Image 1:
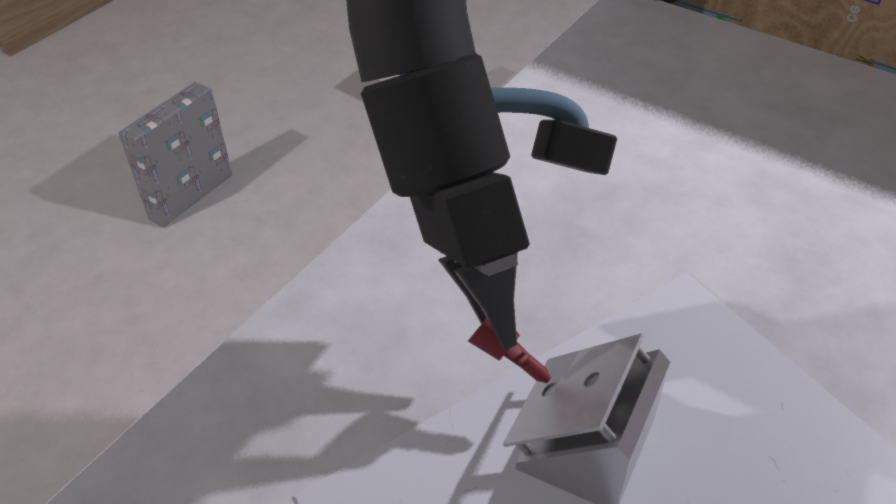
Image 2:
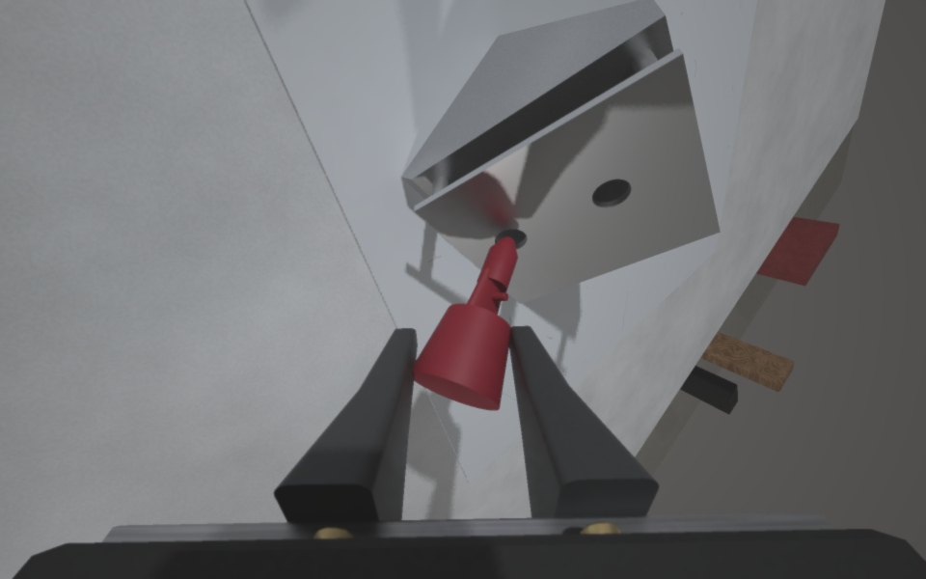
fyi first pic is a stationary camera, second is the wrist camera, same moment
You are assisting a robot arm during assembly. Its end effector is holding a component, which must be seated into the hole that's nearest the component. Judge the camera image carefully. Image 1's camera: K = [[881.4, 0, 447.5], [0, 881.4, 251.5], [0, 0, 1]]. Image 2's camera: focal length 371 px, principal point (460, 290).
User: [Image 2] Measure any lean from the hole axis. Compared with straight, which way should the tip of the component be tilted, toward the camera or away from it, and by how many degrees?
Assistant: Away from the camera, 3.2°

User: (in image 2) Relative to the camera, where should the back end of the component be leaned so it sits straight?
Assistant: Toward the camera

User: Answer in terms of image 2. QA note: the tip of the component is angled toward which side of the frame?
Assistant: Right

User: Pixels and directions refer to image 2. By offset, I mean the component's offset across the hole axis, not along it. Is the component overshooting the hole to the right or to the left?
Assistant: left

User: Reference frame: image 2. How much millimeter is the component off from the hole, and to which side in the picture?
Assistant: 0.8 mm to the left

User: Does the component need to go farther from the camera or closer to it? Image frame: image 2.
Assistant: Farther from the camera, by 3.7 mm.

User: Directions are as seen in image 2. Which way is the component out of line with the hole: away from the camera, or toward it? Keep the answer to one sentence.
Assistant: It is out of line toward the camera.
